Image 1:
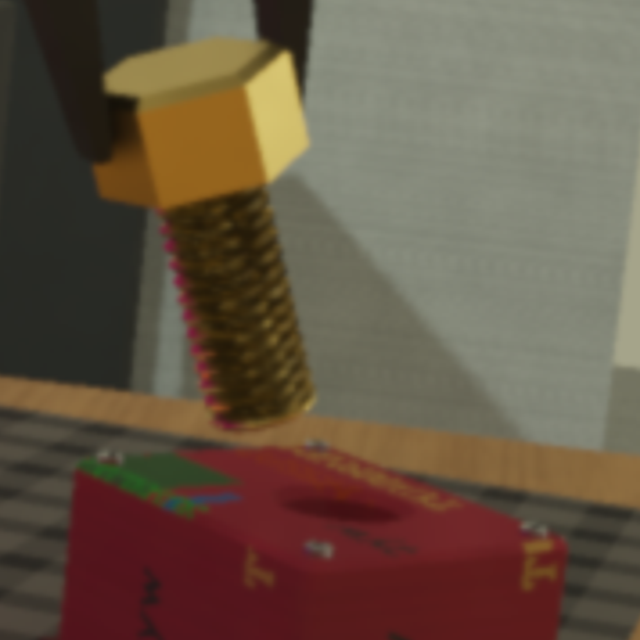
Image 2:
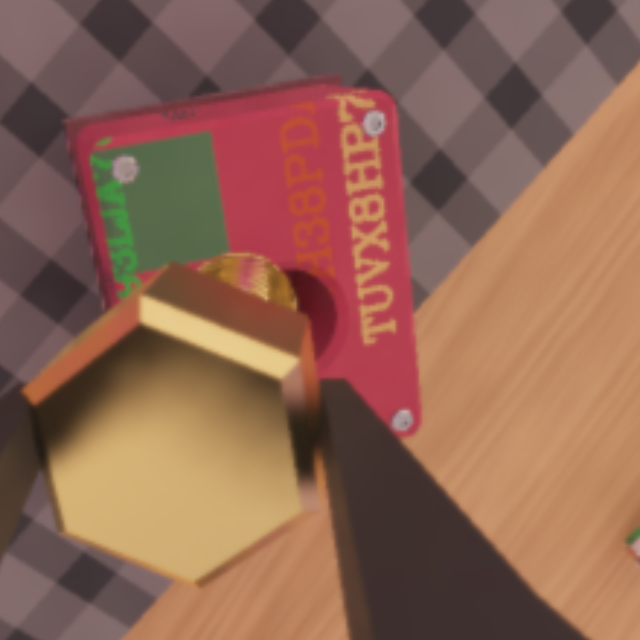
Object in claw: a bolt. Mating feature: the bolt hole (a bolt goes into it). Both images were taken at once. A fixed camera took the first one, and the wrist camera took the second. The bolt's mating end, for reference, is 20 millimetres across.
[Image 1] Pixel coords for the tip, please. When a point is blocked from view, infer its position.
(262, 409)

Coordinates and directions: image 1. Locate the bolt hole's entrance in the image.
(342, 503)

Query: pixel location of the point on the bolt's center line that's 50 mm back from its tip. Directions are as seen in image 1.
(197, 138)

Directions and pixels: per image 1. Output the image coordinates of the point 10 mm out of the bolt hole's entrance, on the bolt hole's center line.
(349, 447)

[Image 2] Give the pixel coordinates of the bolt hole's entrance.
(288, 324)

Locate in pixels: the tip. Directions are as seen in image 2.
(241, 305)

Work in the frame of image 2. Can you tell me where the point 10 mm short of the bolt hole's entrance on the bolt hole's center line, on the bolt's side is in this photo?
(303, 339)

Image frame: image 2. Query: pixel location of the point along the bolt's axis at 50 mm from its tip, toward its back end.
(189, 414)

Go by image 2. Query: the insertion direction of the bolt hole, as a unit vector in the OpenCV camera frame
[-0.26, -0.33, 0.91]

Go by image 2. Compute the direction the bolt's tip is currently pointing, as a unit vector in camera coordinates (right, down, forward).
[0.11, -0.34, 0.93]

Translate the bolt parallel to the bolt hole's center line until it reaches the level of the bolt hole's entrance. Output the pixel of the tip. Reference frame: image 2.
(222, 286)

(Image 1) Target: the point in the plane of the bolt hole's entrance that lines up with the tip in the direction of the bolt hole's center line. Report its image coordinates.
(253, 492)

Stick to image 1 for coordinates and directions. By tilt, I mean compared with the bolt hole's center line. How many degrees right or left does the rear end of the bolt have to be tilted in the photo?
18° right.

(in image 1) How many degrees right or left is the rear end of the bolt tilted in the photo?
18° left.

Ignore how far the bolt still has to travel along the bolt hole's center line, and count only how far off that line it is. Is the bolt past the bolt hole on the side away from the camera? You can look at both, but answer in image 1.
Yes

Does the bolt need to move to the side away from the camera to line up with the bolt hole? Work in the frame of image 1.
No

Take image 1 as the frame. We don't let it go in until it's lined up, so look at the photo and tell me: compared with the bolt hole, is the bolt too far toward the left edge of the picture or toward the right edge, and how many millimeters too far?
Toward the left edge, 15.6 mm

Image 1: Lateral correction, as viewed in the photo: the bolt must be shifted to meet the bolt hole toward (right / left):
Right

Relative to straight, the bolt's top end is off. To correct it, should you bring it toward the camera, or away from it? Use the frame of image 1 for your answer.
away

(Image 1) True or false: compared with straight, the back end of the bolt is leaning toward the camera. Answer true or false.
true
